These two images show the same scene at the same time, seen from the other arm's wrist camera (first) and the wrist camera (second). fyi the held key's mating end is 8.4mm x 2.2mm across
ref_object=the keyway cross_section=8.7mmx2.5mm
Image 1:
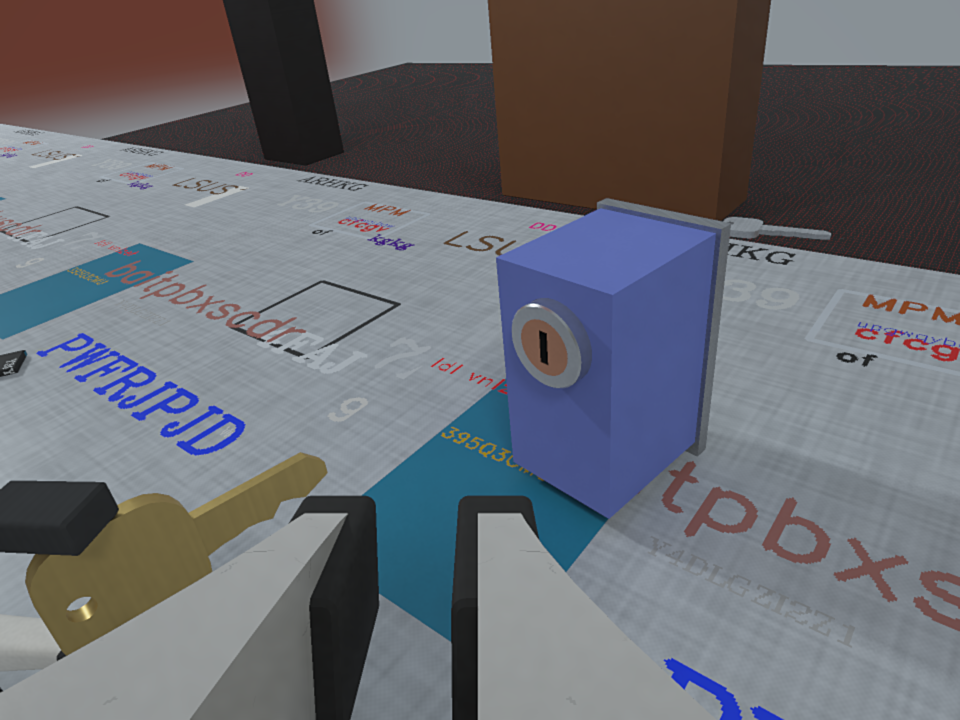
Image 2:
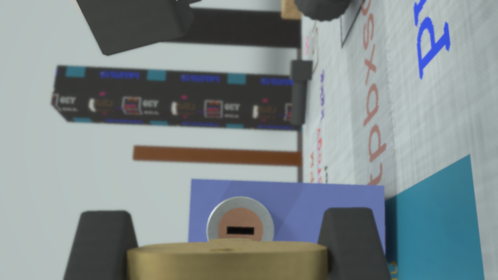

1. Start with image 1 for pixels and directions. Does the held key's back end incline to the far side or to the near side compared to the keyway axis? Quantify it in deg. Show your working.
If it were straight, the held key would be seen about 73° from end-on
It's seen about 72° from end-on
Its back end leans 73 - 72 = 1° to the near side, so its tip points to the far side
Answer: Near side, 1°
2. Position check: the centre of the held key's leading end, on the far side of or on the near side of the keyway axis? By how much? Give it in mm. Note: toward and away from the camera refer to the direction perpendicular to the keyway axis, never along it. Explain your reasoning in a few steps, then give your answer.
Tip at [323, 465], keyway at [543, 347]
Gap along the axis ≈ 58.5 mm
Pushed straight in, it lands at [540, 336]
Its miss has a component of 2.9 px to the near side
Scale that way ≈ 2.73 px/mm
Offset = 2.9 / 2.73 = 1.1 mm
Answer: Near side, 1.1 mm
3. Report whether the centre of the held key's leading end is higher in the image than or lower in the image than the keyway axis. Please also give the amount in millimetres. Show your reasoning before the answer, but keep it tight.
Tip at [323, 465], keyway at [543, 347]
Gap along the axis ≈ 58.5 mm
Pushed straight in, it lands at [540, 336]
Its miss has a component of 11.8 px toward the top of the picture
Scale that way ≈ 4.33 px/mm
Offset = 11.8 / 4.33 = 2.7 mm
Answer: Higher, 2.7 mm
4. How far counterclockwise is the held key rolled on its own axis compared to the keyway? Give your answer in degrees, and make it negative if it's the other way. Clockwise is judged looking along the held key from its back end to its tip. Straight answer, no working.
3
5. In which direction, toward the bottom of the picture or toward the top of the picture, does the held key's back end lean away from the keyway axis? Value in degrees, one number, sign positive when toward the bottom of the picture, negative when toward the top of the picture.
-1
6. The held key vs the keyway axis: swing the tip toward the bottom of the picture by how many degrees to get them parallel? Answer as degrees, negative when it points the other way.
-1
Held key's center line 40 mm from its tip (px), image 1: [89, 597]
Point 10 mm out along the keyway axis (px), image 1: [513, 366]
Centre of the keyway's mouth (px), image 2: [240, 230]
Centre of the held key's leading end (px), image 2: [233, 243]
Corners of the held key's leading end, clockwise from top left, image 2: [226, 238], [239, 238], [240, 249], [227, 249]
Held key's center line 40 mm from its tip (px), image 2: [227, 263]
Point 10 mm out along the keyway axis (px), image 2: [241, 231]
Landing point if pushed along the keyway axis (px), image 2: [231, 233]
